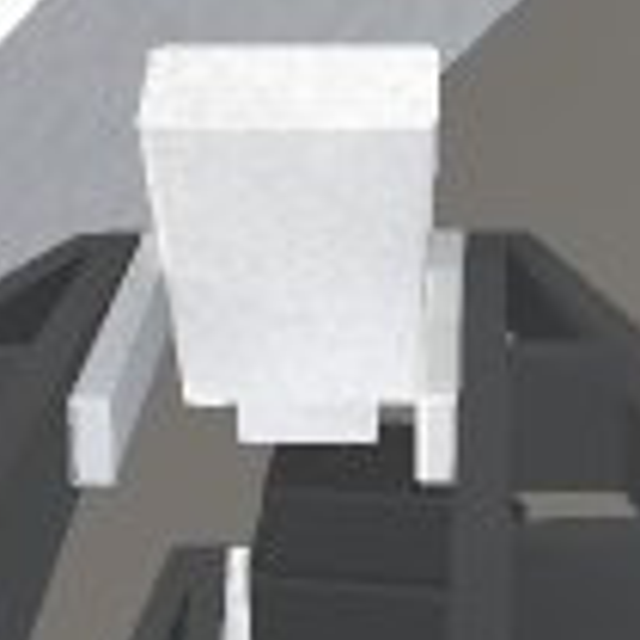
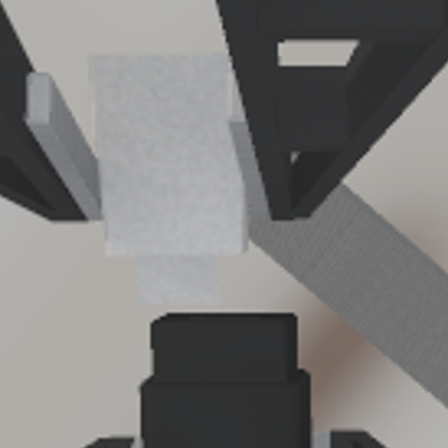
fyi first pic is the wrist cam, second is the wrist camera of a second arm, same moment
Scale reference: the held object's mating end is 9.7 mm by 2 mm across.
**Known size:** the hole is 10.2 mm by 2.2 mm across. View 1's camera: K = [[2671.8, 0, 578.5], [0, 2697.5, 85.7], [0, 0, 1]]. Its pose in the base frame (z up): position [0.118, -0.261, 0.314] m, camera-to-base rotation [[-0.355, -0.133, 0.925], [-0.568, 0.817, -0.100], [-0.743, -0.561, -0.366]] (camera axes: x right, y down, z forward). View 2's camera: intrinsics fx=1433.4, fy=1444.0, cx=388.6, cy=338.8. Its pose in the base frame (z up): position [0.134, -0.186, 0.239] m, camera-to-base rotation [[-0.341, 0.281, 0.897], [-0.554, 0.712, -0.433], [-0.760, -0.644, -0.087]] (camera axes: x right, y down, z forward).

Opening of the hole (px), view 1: [386, 457]
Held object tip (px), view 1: [309, 434]
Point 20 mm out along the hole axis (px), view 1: [378, 227]
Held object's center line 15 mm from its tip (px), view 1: [300, 262]
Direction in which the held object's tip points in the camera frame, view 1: [-0.01, 0.83, 0.55]
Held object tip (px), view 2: [180, 303]
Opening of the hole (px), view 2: [224, 316]
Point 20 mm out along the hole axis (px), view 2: [220, 147]
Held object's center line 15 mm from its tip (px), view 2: [176, 177]
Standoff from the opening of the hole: 2 mm
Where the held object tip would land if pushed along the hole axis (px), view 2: [180, 316]
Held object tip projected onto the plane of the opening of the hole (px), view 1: [310, 450]

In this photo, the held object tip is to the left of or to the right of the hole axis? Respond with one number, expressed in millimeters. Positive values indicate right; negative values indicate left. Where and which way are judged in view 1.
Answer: -5

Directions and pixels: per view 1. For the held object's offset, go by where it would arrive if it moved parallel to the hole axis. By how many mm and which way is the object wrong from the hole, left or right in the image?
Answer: 5 mm left

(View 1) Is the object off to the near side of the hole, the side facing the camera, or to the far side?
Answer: far

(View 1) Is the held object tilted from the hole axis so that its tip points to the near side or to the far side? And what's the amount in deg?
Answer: 0°
